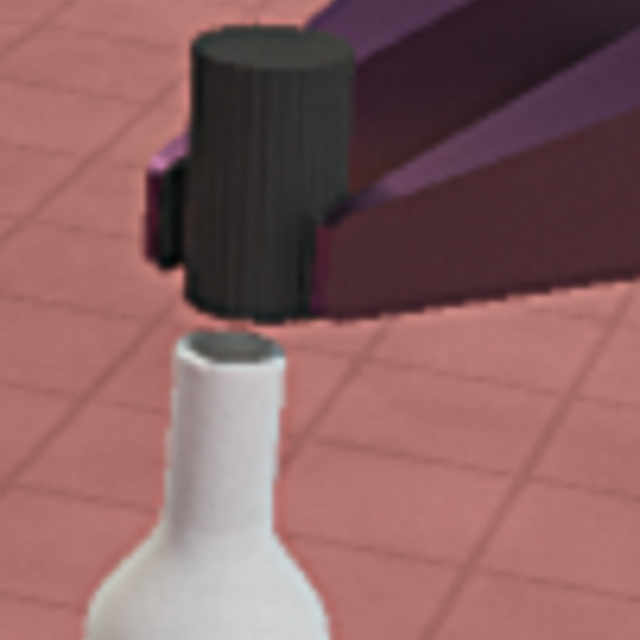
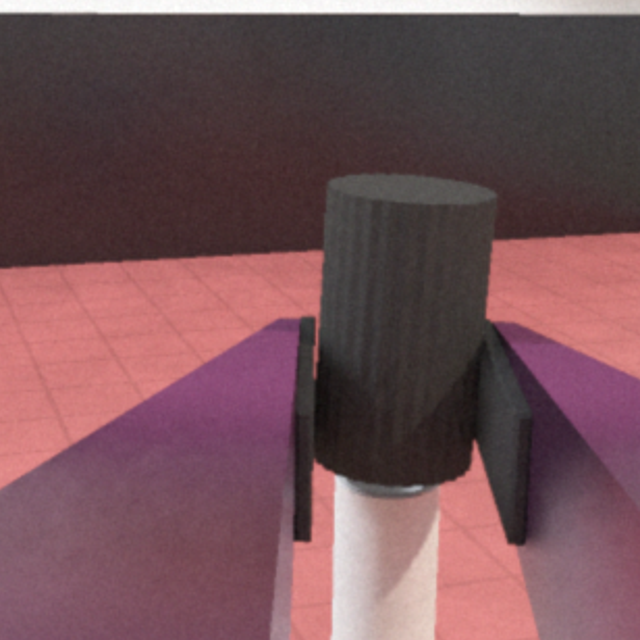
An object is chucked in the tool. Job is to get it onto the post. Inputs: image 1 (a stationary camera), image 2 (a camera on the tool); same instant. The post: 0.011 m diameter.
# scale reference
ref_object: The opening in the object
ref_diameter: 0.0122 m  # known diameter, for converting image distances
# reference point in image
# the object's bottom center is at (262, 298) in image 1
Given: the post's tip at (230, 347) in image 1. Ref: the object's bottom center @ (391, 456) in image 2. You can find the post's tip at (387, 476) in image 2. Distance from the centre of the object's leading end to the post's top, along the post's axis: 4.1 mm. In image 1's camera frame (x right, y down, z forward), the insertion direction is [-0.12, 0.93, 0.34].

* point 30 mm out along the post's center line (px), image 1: (253, 69)
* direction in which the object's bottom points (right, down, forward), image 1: [-0.08, 0.94, 0.32]
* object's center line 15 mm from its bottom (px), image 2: (402, 311)
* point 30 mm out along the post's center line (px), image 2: (396, 190)
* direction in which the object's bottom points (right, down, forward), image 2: [-0.06, 0.97, 0.25]
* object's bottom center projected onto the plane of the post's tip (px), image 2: (390, 494)
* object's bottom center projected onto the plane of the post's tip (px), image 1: (259, 334)

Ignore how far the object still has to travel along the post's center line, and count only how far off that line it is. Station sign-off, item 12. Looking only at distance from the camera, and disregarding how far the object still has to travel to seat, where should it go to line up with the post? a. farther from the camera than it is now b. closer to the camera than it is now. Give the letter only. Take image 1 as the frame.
b

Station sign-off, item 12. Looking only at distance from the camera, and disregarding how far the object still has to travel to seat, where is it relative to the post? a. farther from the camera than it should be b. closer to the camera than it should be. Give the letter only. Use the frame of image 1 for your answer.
a

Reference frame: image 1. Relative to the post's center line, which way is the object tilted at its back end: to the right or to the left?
left

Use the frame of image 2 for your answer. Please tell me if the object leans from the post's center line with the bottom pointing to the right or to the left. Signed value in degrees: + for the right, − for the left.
-3

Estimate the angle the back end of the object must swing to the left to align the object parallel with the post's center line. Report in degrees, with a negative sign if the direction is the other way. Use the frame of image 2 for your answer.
3
